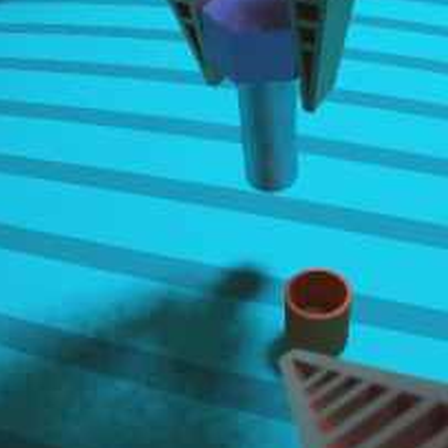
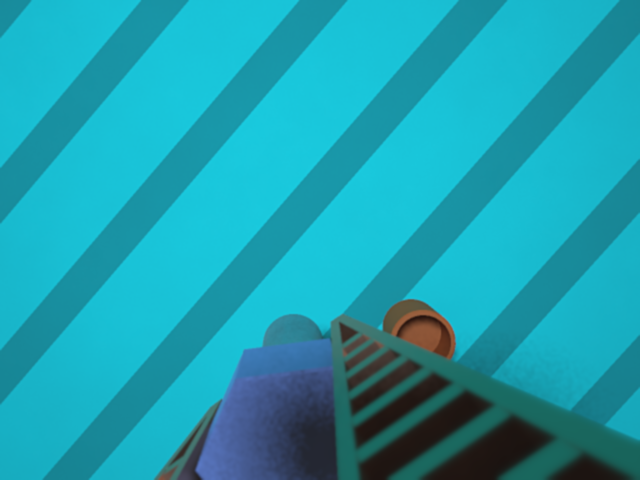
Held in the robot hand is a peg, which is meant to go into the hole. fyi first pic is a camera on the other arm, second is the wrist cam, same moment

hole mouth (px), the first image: x=318, y=292
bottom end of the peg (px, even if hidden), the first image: x=271, y=177
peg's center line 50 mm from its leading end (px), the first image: x=265, y=64
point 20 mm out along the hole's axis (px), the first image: x=319, y=250
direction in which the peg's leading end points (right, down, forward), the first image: [0.08, 0.61, 0.79]
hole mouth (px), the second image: x=423, y=342
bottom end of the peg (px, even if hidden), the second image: x=293, y=341
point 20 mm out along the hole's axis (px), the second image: x=435, y=358
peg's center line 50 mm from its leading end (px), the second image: x=295, y=406
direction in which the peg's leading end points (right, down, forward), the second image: [-0.06, -0.08, 0.99]
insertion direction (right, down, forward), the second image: [0.01, -0.04, 1.00]
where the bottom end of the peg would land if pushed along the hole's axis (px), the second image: x=296, y=331
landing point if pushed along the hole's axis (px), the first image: x=273, y=209

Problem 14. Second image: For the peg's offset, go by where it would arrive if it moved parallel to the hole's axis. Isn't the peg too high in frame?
Yes

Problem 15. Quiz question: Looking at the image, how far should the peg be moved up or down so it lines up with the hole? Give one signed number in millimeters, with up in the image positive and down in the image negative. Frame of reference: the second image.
-3.9 mm

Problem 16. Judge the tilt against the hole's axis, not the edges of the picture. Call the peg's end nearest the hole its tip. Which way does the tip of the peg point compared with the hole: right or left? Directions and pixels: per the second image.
Left

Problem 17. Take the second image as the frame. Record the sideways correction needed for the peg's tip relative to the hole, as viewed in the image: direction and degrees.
Right, 4°

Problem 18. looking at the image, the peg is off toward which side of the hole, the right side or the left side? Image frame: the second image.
the left side

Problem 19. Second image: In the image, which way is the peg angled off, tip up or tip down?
Tip up

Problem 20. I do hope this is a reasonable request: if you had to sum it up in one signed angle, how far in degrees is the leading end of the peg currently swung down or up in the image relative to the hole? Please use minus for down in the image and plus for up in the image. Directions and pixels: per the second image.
+3°
